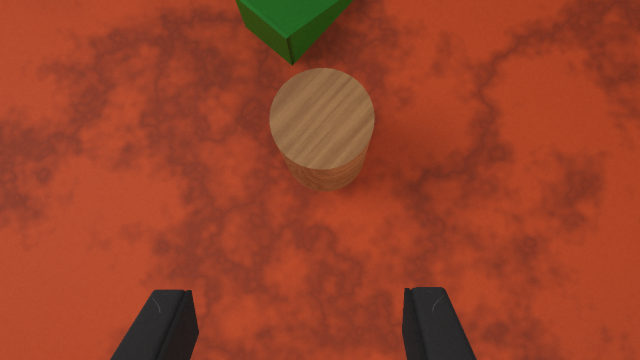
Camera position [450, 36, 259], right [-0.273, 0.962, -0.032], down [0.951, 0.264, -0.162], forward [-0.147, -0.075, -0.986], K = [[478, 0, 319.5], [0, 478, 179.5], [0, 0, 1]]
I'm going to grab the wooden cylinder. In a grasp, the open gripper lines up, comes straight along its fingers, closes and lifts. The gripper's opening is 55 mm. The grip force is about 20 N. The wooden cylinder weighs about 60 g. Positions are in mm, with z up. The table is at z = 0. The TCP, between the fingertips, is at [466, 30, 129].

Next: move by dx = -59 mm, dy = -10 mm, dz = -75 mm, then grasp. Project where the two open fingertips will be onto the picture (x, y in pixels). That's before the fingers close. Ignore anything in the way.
[264, 154] and [389, 152]

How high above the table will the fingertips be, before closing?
54 mm

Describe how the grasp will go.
It's held firmly, and lifts cleanly.

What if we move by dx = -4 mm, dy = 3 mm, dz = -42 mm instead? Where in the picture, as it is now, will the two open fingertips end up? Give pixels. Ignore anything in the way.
[242, 290] and [397, 289]

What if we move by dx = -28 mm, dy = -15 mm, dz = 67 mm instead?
[21, 133] and [418, 126]
